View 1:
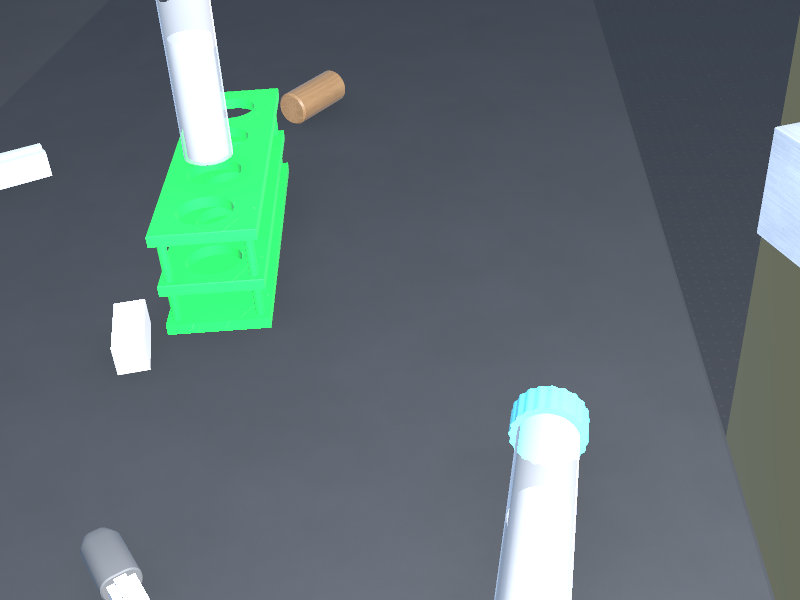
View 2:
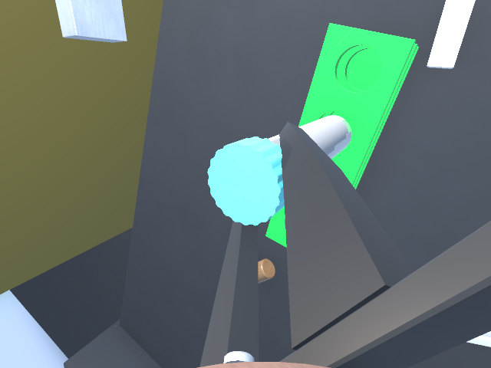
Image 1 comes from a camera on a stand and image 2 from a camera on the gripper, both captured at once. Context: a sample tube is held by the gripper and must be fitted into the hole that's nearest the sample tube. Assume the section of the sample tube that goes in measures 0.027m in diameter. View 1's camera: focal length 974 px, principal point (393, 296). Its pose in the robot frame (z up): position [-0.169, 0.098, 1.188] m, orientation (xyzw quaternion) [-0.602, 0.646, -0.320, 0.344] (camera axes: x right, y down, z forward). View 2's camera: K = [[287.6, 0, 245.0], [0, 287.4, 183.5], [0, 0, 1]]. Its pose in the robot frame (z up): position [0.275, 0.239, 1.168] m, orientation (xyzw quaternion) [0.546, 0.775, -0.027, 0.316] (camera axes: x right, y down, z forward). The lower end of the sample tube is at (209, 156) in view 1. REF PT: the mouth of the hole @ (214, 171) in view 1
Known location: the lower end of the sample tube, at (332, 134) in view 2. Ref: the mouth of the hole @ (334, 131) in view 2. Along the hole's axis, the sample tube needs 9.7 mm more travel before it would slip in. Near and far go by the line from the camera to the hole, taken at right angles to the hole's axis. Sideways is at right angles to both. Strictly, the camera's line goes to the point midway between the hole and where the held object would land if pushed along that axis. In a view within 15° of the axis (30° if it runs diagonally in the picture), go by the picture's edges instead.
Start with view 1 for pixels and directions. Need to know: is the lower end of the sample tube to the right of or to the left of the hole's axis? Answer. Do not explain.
left
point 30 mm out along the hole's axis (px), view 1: (205, 122)
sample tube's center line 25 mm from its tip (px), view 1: (202, 114)
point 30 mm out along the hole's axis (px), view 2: (322, 138)
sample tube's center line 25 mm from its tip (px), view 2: (321, 140)
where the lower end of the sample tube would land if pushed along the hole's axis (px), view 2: (336, 131)
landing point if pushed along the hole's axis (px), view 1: (211, 172)
